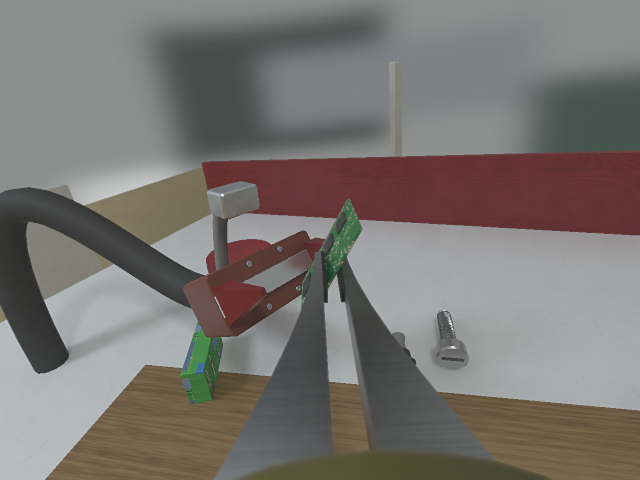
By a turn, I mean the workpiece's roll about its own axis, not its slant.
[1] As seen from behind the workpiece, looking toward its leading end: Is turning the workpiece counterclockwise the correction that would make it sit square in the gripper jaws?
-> Yes
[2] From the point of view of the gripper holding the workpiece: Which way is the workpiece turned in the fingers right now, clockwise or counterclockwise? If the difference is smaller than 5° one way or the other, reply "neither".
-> Clockwise
